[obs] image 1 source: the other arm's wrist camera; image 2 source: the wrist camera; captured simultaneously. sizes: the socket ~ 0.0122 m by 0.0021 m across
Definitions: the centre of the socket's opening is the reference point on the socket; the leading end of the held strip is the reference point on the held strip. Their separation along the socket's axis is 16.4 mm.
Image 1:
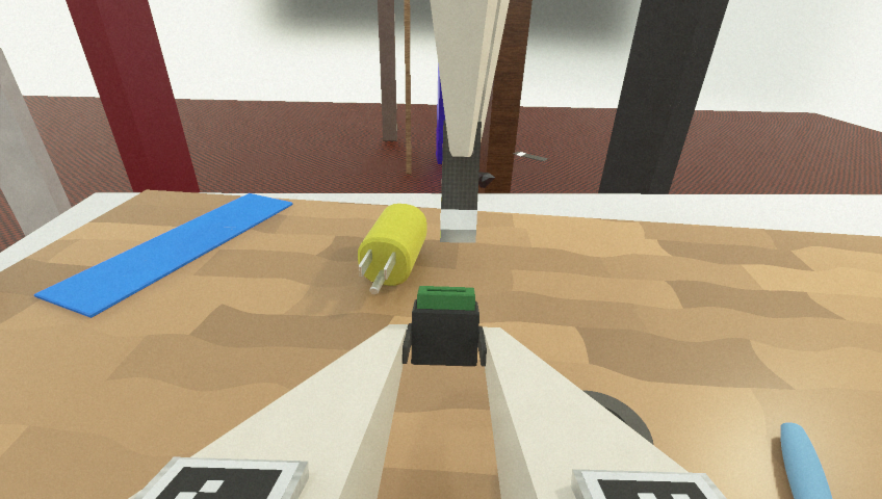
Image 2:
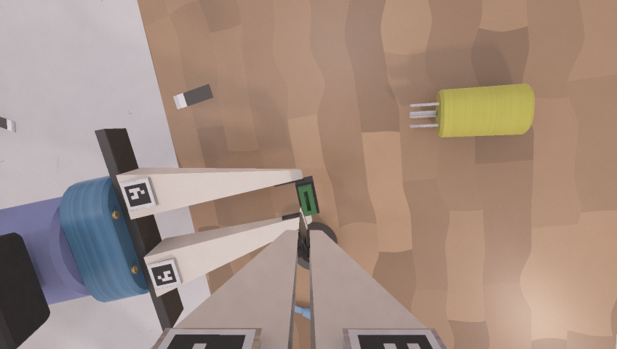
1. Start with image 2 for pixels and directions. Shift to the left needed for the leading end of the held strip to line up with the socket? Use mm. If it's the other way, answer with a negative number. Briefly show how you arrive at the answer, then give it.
Leading end at (303,215), socket at (307,201)
Gap along the axis ≈ 16.4 mm
Pushed straight in, it lands at (303,206)
Its miss has a component of 3.6 px to the left
Scale that way ≈ 1.67 px/mm
Offset = 3.6 / 1.67 = 2.2 mm
Final answer: -2.2
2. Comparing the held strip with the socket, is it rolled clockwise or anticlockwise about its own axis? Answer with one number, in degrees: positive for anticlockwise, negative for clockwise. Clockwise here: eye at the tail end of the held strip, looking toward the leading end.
5
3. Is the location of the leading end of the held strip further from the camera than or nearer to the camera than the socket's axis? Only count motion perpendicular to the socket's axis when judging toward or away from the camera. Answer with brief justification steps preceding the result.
Image 2: leading end at (303,215), socket at (307,201)
Image 1: leading end at (457,242), socket at (446,290)
Let g be the gap along the axis, d the offset away from image 2's camera, and s the offset to the right in image 2
s ≈ -2.2 mm
In image 2 it looks 7.6 mm out along the axis: 0.26 g + 0.96 d + 0.02 s = 7.6
In image 1 it looks 14.6 mm out along the axis: 0.95 g - 0.07 d + 0.31 s = 14.6
Solving: g = 16.3 mm, d = 3.5 mm
Final answer: Further
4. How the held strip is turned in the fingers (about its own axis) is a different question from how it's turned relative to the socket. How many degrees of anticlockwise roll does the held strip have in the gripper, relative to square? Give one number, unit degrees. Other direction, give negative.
18
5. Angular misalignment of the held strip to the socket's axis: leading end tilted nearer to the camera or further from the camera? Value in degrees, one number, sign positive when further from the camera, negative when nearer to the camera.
0
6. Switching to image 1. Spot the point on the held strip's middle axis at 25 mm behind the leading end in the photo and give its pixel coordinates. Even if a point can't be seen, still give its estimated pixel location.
(461,158)
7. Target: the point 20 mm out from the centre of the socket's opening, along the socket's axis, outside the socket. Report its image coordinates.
(448,228)
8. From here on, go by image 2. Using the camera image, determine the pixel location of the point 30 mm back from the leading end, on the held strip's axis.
(303,235)
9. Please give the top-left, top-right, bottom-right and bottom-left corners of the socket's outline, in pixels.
(303,192), (307,191), (311,210), (307,211)
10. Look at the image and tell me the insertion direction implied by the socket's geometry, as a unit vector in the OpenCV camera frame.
[-0.03, -0.19, 0.98]
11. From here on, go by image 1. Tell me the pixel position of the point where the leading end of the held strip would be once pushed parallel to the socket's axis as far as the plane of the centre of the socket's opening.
(455,293)
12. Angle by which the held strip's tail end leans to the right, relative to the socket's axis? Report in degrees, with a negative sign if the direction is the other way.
0
